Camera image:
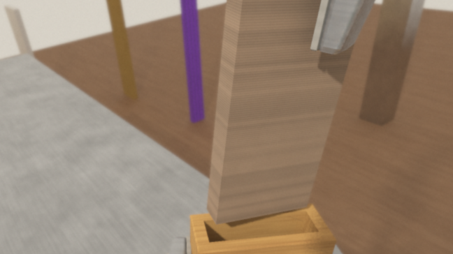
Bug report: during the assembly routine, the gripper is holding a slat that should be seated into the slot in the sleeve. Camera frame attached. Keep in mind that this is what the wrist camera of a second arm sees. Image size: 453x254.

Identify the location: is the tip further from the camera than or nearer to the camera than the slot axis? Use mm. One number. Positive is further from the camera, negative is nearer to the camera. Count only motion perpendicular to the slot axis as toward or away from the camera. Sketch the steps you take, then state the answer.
Tip at [257, 208], slot at [259, 226]
Gap along the axis ≈ 2.7 mm
Pushed straight in, it lands at [256, 216]
Its miss has a component of 9.2 px further from the camera
Scale that way ≈ 2.33 px/mm
Offset = 9.2 / 2.33 = 3.9 mm
=> +3.9

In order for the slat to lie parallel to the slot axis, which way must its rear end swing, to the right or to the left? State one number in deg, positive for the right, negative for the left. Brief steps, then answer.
Tip at [257, 208]
50 mm back along its center line: [295, 12]
If it were straight, that would be at [281, 13]
The difference has a component of 13.8 px to the right
At about 5.19 px/mm, that's 13.8 / 5.19 = 2.7 mm
Its rear end leans asin(2.7 / 50) = 3° that way, so its tip points to the left
=> -3

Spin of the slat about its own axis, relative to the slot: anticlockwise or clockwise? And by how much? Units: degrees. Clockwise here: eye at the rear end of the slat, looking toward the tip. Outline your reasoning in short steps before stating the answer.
Across its tip, its midline runs from [211, 217] to [299, 200]
Matched to the slot, that would run from [208, 210] to [304, 206]
So it's rolled about 12° anticlockwise
=> 12° anticlockwise

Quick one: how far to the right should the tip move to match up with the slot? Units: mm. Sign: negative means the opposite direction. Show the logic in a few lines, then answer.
Tip at [257, 208], slot at [259, 226]
Gap along the axis ≈ 2.7 mm
Pushed straight in, it lands at [256, 216]
Its miss has a component of 4.9 px to the left
Scale that way ≈ 3.71 px/mm
Offset = 4.9 / 3.71 = 1.3 mm
=> +1.3
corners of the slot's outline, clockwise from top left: [203, 220], [306, 211], [319, 231], [209, 242]
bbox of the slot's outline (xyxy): [203, 211, 319, 242]
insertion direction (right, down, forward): [0.03, 0.81, 0.58]
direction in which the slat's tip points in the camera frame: [-0.03, 0.82, 0.57]
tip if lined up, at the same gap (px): [260, 218]
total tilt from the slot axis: 3°
